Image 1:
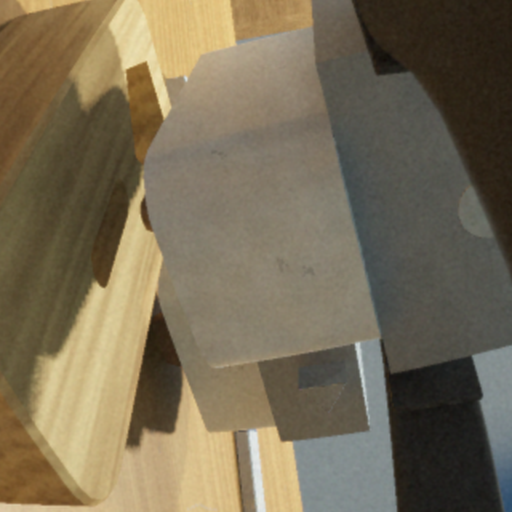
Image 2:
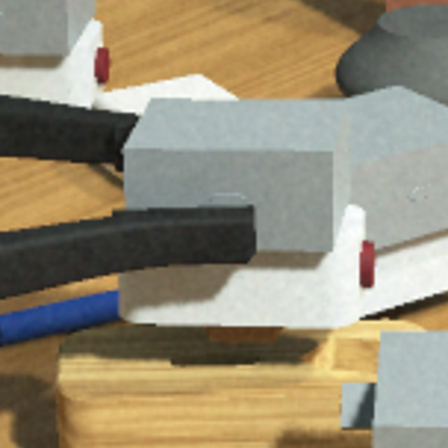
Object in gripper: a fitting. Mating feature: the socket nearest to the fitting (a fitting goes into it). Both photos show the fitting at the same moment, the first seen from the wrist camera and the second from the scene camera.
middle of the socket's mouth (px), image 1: (111, 230)
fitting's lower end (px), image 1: (154, 197)
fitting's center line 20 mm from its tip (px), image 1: (290, 168)
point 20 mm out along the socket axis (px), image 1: (255, 209)
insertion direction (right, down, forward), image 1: [-0.98, 0.17, 0.08]
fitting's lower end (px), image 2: (243, 339)
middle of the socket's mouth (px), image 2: (214, 360)
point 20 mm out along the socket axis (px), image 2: (212, 279)
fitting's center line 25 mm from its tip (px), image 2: (240, 233)
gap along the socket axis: 5.1 mm
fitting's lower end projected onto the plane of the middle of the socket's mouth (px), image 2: (243, 359)
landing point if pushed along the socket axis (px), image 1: (120, 202)

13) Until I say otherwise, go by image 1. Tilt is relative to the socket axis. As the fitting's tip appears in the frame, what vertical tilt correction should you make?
Tip tilted up

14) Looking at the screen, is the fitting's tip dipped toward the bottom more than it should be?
Yes

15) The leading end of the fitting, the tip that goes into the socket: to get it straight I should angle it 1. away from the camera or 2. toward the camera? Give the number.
2

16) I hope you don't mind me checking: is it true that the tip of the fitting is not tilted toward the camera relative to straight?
Yes

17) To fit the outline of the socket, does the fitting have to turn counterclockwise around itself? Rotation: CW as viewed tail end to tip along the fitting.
yes

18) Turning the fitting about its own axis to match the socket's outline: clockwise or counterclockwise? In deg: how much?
8 deg counterclockwise

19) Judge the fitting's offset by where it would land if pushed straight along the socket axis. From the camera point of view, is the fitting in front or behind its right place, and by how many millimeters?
Behind, 5.4 mm

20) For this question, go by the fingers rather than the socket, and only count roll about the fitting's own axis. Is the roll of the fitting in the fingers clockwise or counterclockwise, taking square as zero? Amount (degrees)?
8 deg clockwise

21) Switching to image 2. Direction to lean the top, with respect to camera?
Toward the camera.

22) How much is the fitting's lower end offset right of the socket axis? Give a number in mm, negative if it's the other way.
6.5

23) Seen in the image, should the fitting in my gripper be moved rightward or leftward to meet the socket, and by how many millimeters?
Leftward, 6.5 mm
